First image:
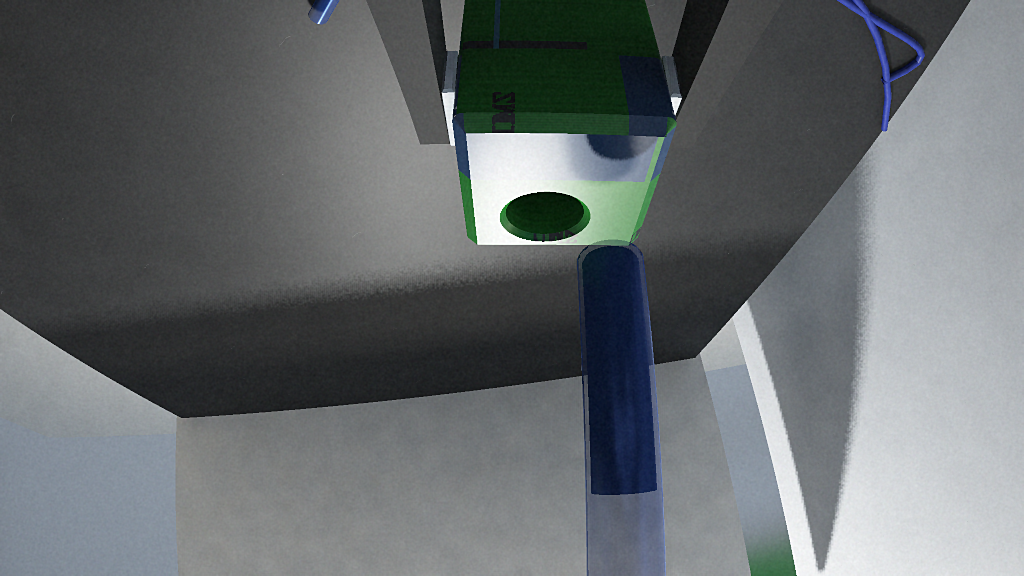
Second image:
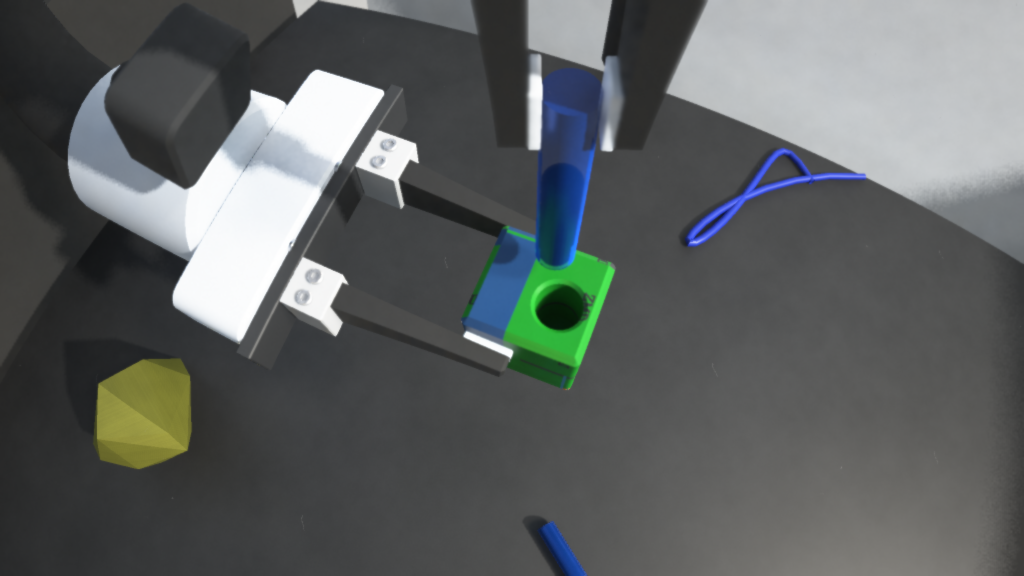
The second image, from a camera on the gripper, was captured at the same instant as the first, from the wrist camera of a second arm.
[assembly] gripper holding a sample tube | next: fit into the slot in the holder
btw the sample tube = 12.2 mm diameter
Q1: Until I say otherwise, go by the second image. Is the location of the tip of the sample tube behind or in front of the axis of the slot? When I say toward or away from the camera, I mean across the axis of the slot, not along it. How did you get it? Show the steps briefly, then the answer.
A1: The second image: tip at (555, 253), slot at (559, 305)
The first image: tip at (609, 255), slot at (545, 218)
Let g be the gap along the axis, d the offset away from the second image's camera, and s the offset to the right in the second image
s ≈ -3.6 mm
In the second image it looks 15.5 mm out along the axis: 0.33 g + 0.94 d + 0.03 s = 15.5
In the first image it looks 6.9 mm out along the axis: 0.84 g - 0.09 d + 0.54 s = 6.9
Solving: g = 11.9 mm, d = 12.4 mm
Answer: Behind
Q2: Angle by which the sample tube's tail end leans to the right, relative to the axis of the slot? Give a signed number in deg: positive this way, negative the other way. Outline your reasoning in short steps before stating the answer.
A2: Tip at (555, 253)
50 mm back along its center line: (564, 162)
If it were straight, that would be at (565, 162)
The difference has a component of 0.2 px to the left
At about 4.43 px/mm, that's 0.2 / 4.43 = 0.0 mm
Its tail end leans asin(0.0 / 50) = 0° that way
Answer: 0
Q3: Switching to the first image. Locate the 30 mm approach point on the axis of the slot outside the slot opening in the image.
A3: (548, 361)
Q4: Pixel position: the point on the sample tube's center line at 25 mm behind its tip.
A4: (619, 388)
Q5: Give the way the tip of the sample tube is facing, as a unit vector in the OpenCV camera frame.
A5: [0.01, -0.90, 0.44]
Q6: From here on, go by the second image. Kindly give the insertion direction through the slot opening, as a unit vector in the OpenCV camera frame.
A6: [0.02, 0.36, 0.93]
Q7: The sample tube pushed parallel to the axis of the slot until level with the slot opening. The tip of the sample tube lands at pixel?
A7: (553, 268)
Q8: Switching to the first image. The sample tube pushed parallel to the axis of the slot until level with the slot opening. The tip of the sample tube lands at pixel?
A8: (604, 201)
